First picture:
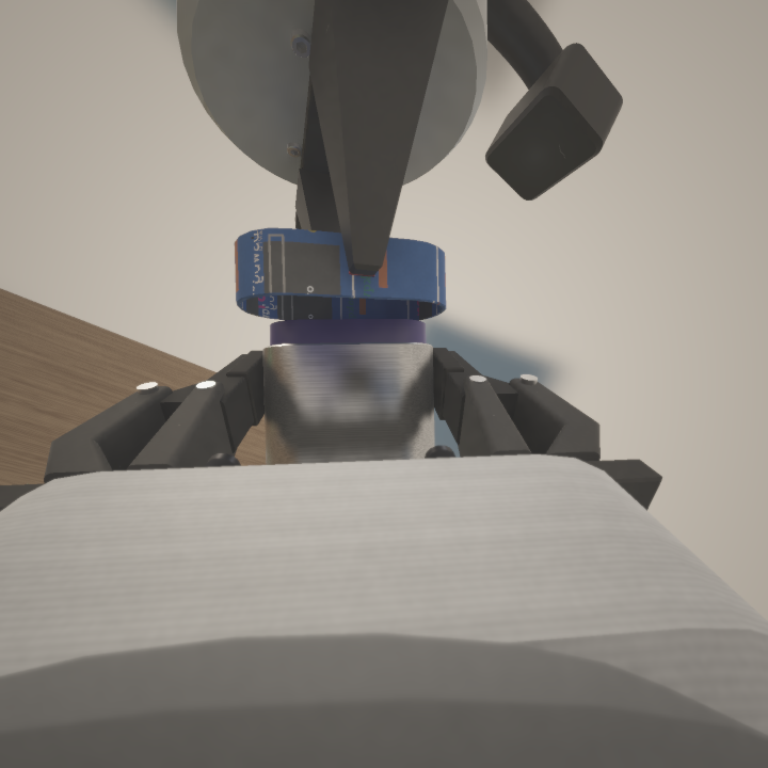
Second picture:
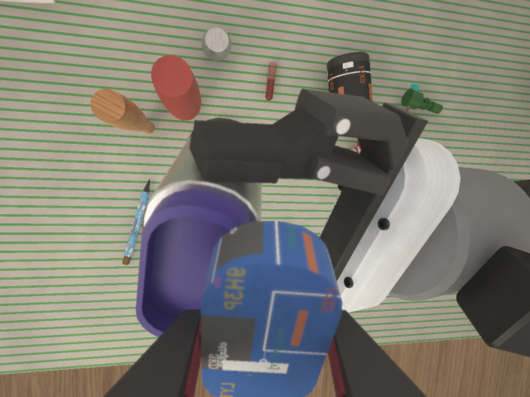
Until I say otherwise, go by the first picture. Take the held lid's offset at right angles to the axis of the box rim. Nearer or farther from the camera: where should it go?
farther
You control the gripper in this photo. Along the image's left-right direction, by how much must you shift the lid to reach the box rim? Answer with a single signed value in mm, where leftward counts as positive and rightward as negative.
-0.7 mm
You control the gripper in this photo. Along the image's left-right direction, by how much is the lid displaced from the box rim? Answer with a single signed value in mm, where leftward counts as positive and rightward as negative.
+0.7 mm
